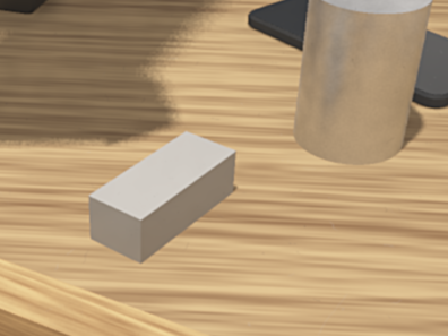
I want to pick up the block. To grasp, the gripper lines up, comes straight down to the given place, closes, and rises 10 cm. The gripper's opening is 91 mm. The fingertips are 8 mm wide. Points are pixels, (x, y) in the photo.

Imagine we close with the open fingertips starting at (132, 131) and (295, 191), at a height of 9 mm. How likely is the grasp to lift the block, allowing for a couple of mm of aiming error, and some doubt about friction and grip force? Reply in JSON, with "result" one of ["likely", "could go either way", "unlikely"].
{"result": "could go either way"}
